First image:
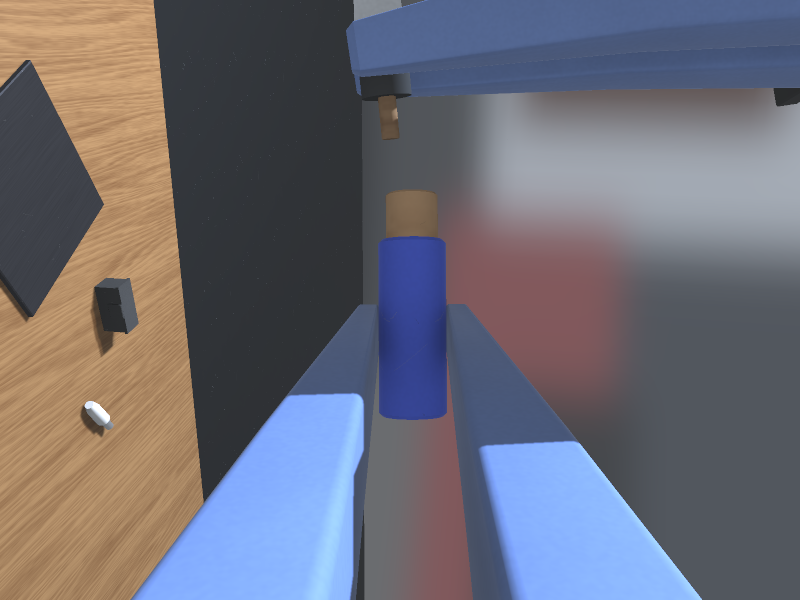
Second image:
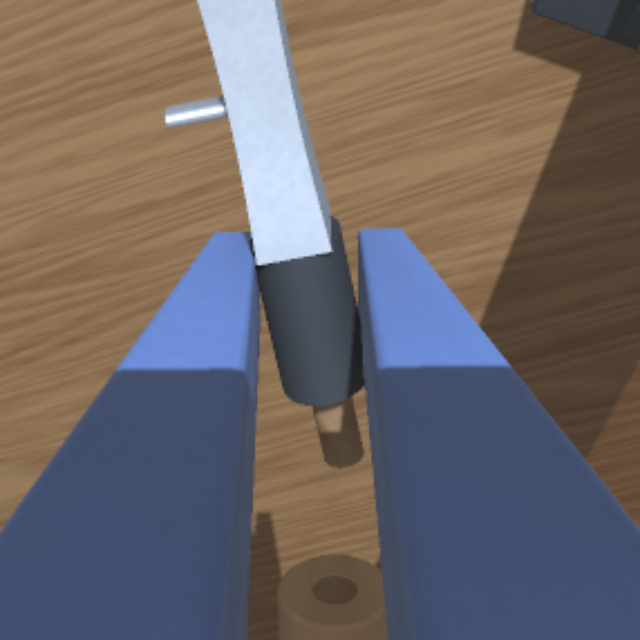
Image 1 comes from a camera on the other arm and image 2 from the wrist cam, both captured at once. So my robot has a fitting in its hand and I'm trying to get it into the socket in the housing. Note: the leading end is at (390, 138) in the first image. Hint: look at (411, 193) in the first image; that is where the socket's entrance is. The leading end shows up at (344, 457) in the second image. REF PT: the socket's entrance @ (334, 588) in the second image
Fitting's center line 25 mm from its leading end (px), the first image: (377, 5)
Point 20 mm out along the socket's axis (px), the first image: (410, 91)
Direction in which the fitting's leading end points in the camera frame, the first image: [0.10, 0.99, 0.14]
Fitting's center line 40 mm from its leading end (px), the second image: (245, 17)
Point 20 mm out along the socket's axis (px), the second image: (331, 397)
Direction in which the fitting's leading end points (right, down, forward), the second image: [0.21, 0.91, 0.35]
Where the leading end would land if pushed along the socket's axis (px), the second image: (345, 558)
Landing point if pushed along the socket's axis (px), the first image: (391, 195)
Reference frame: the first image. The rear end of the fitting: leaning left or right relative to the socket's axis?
Left
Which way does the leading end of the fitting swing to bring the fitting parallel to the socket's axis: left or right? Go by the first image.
Left
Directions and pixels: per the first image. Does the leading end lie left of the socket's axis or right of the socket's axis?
Left
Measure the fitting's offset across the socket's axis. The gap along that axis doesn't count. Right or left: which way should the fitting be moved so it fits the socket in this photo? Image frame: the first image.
right
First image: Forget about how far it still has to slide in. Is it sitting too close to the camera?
No
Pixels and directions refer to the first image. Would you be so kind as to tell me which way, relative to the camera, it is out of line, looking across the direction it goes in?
Away from the camera
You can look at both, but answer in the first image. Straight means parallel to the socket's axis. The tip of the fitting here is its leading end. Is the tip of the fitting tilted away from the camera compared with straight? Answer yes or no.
yes
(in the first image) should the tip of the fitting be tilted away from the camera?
no
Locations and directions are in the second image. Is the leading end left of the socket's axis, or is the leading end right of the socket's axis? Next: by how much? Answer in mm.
Right, 1.0 mm
